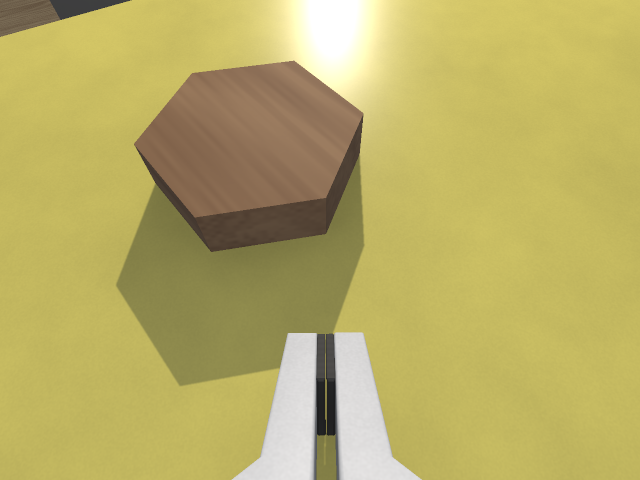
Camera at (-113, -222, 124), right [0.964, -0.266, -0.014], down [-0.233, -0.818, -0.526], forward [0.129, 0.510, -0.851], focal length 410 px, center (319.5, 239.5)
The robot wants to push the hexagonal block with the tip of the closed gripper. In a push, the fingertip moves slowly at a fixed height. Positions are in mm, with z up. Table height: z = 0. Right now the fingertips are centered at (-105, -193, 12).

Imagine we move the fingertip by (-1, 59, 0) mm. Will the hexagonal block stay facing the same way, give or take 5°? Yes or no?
Yes
